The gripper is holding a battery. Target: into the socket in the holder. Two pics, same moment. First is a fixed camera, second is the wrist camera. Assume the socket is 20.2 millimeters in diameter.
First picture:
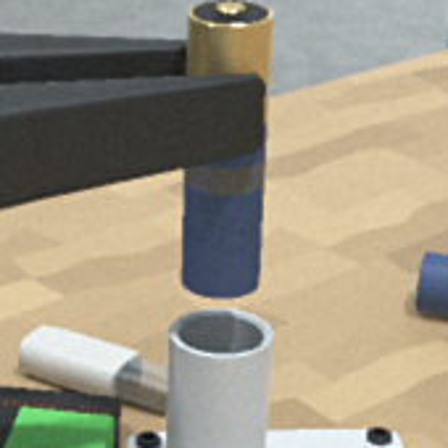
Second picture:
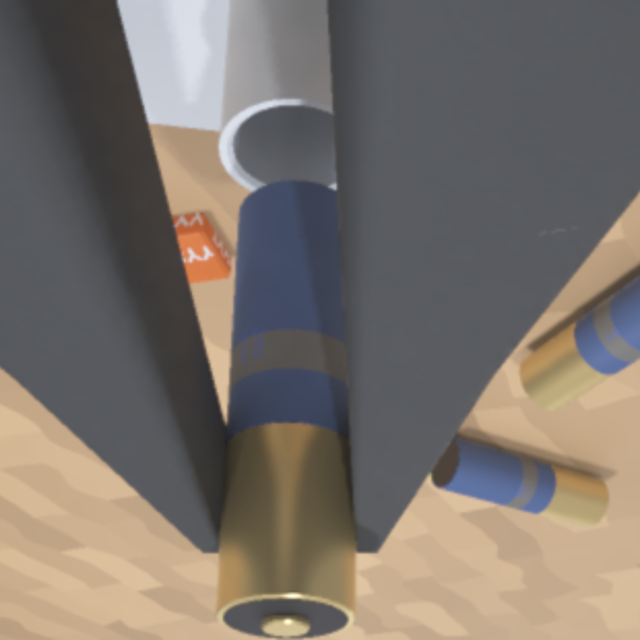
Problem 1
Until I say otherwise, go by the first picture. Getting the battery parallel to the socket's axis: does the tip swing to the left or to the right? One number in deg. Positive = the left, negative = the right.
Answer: 0
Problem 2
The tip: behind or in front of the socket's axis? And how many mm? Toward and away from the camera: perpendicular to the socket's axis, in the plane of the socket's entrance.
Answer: Behind, 0.5 mm
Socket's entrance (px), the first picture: (220, 332)
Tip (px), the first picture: (220, 282)
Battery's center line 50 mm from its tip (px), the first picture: (227, 78)
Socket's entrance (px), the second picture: (296, 154)
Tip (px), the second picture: (298, 217)
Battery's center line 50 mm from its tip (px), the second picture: (289, 515)
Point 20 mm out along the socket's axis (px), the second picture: (292, 258)
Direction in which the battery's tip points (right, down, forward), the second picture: [0.00, -0.91, 0.41]
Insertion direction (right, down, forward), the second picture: [0.00, -0.91, 0.40]
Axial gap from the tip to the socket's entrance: 12.7 mm
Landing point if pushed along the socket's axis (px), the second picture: (300, 152)
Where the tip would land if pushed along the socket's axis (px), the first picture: (218, 330)
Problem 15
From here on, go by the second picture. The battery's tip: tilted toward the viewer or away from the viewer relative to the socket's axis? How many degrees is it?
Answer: 0°
